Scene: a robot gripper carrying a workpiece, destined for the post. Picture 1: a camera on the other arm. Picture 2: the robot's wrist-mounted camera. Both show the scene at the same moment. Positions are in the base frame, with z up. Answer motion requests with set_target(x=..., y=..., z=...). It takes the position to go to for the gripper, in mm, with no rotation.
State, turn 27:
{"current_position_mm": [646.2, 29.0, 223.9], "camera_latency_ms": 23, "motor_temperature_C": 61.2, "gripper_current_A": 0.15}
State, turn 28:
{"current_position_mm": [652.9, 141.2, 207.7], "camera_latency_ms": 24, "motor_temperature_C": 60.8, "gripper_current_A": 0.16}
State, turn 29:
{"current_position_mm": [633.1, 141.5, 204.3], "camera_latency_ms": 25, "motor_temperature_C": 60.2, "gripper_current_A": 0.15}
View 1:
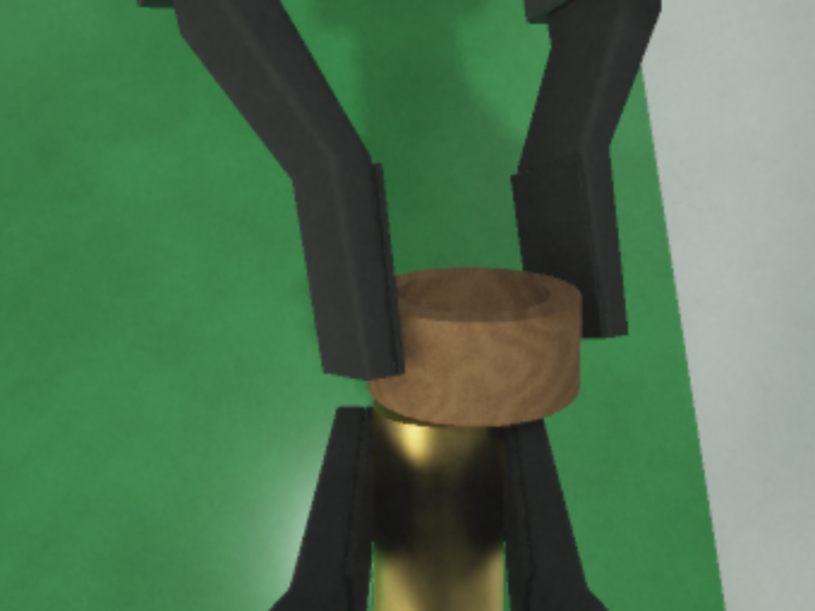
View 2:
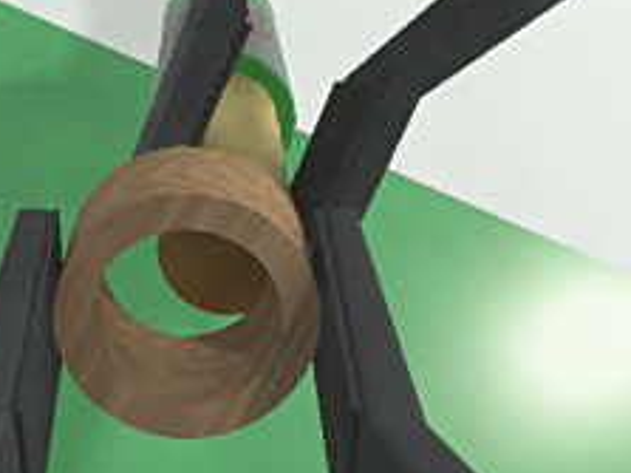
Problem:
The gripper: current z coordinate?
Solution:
204.3 mm
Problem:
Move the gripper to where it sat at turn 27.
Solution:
set_target(x=646.2, y=29.0, z=223.9)
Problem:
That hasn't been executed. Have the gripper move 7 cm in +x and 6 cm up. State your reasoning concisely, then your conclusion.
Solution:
Now at [633.1, 141.5, 204.3]
Move by [70.0, 0.0, 60.0]
x: 633.1 + 70.0 = 703.1
y: 141.5 + 0.0 = 141.5
z: 204.3 + 60.0 = 264.3
So: set_target(x=703.1, y=141.5, z=264.3)
